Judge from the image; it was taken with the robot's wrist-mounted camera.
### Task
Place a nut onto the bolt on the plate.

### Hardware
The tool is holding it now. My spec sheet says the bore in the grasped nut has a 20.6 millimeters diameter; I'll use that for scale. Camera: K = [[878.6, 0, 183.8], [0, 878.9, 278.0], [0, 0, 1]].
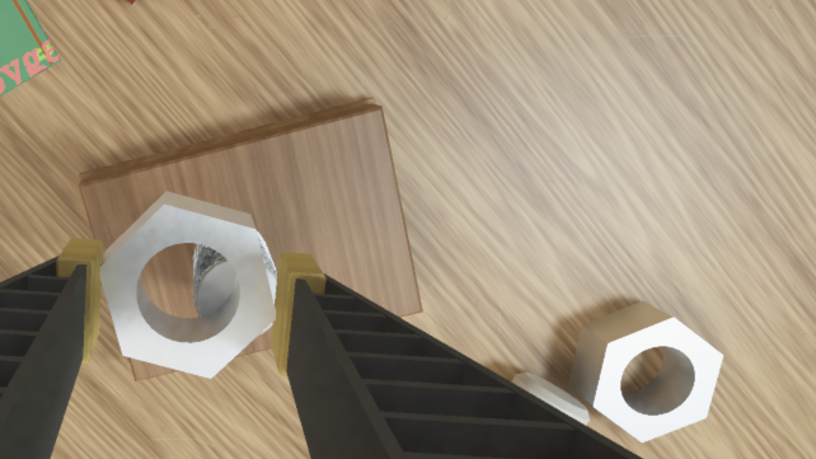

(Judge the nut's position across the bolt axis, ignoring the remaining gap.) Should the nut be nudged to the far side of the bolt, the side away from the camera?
Yes
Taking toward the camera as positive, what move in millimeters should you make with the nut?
-7 mm
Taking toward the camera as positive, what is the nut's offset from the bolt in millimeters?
7 mm
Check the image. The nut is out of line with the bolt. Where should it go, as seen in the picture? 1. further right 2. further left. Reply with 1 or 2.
1
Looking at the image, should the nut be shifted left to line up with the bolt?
No
